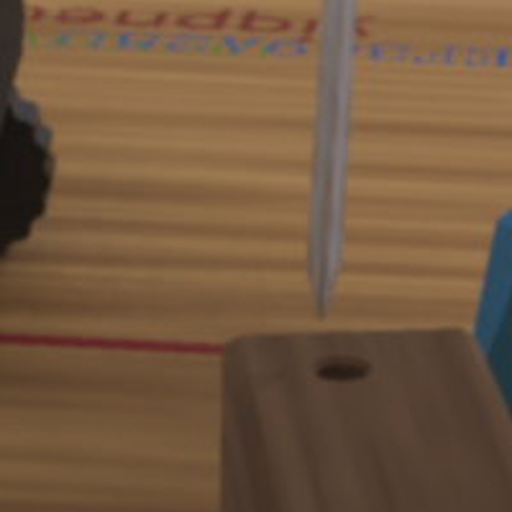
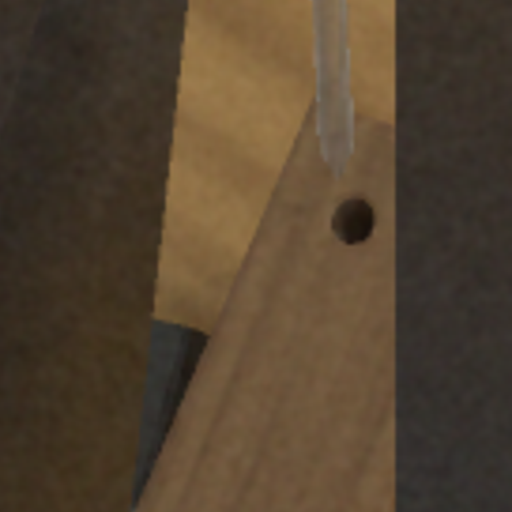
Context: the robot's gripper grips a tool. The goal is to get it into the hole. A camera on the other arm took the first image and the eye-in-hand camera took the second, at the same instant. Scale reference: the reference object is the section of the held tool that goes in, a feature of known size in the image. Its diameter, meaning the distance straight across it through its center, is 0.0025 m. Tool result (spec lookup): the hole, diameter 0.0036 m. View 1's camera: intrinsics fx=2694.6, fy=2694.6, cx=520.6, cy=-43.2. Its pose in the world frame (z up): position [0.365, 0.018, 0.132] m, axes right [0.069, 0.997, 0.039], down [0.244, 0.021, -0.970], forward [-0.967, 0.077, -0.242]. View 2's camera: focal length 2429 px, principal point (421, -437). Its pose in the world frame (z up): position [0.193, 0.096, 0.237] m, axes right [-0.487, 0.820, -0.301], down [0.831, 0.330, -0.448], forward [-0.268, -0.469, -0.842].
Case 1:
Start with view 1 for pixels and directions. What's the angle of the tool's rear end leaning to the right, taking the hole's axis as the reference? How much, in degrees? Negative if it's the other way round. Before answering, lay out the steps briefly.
Tip at (320, 319)
20 mm back along its center line: (336, 43)
If it were straight, that would be at (326, 48)
The difference has a component of 10.1 px to the right
At about 14.14 px/mm, that's 10.1 / 14.14 = 0.7 mm
Its rear end leans asin(0.7 / 20) = 2° that way, so its tip points to the left
Final answer: 2

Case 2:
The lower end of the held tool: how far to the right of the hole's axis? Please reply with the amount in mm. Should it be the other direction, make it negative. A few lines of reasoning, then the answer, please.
Tip at (320, 319), hole at (340, 368)
Gap along the axis ≈ 2.8 mm
Pushed straight in, it lands at (319, 356)
Its miss has a component of 21.3 px to the left
Scale that way ≈ 14.16 px/mm
Offset = 21.3 / 14.16 = 1.5 mm
Final answer: -1.5

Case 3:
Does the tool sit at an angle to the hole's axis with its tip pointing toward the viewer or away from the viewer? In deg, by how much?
toward, 28°

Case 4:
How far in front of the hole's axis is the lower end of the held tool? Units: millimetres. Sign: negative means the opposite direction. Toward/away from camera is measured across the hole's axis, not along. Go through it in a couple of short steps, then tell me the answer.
View 1: tip at (320, 319), hole at (340, 368)
View 2: tip at (337, 177), hole at (351, 219)
Let g be the gap along the axis, d the offset away from view 1's camera, and s the offset to the right in view 1
s ≈ -1.5 mm
In view 1 it looks 3.4 mm out along the axis: 0.92 g + 0.39 d = 3.4
In view 2 it looks -2.1 mm across the axis (down is positive): -1.0 d - 0.06 s = -2.1
Solving: g = 2.8 mm, d = 2.2 mm
Final answer: -2.2
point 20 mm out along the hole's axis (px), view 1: (347, 96)
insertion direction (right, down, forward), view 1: [-0.04, 0.97, 0.24]
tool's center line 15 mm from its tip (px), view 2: (331, 52)
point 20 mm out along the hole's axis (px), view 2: (258, 157)
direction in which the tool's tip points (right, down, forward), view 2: [0.01, 0.77, 0.64]
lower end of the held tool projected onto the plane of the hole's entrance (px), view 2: (349, 185)
